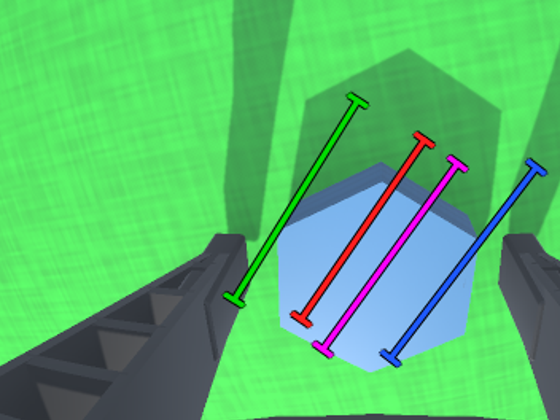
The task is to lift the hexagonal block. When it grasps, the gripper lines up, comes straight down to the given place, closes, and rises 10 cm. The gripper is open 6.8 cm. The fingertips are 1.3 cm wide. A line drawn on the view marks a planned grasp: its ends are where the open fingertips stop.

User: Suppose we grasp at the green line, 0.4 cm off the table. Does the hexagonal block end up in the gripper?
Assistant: No.
